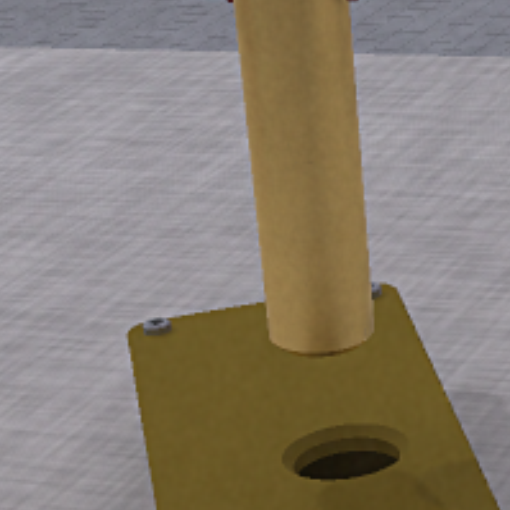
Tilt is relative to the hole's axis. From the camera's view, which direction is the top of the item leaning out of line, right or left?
Right
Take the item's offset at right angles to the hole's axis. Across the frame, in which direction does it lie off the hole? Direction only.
left
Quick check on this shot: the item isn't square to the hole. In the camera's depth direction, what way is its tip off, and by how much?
Away from the camera, 2°
